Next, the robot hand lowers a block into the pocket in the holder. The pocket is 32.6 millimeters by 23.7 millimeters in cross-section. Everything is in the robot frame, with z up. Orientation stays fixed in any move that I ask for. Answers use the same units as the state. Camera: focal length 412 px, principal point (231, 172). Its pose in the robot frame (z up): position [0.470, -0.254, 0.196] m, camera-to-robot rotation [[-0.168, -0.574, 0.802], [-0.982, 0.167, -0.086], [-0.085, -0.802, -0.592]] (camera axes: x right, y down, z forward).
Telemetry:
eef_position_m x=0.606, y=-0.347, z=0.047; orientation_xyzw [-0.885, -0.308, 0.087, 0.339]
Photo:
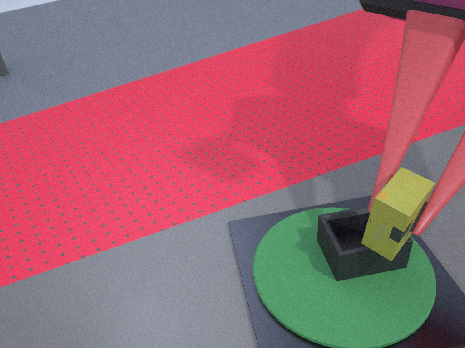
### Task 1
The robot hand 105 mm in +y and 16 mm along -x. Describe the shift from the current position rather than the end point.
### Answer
x=-0.016, y=0.105, z=0.000
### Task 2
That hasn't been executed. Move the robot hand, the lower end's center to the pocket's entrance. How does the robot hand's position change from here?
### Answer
x=0.013, y=0.007, z=-0.004
